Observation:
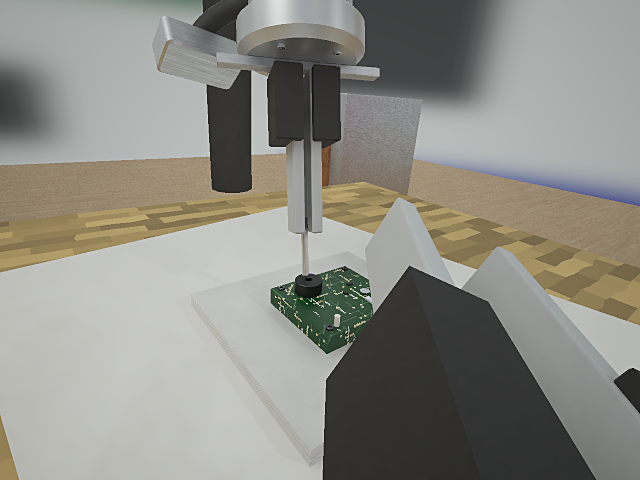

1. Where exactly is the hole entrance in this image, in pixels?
(308, 279)

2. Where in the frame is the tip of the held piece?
(305, 274)

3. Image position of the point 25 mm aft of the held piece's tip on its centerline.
(304, 238)

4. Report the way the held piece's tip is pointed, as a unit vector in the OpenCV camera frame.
[0.01, 0.99, 0.12]

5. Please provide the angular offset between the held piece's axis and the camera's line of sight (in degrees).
78°

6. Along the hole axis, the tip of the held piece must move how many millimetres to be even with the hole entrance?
2.2 mm

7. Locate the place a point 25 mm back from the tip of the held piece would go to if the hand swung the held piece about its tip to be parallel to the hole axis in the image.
(306, 241)

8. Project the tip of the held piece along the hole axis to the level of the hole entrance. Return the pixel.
(305, 277)

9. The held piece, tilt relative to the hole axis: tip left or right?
right

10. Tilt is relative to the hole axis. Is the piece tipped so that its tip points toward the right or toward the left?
Its tip points toward the right.

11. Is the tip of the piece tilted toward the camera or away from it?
toward

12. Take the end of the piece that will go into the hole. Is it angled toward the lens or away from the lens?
Toward the lens

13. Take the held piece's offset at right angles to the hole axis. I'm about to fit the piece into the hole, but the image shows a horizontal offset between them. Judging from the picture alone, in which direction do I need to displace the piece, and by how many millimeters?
Right, 2.6 mm.

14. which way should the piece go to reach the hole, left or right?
right

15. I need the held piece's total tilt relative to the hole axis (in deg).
16°
